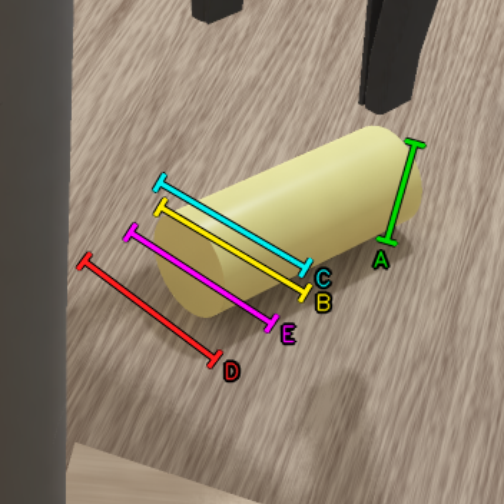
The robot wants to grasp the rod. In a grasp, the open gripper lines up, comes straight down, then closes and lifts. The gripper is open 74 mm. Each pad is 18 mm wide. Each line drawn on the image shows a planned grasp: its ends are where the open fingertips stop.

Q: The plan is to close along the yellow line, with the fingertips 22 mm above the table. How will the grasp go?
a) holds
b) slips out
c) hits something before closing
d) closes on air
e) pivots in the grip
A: a
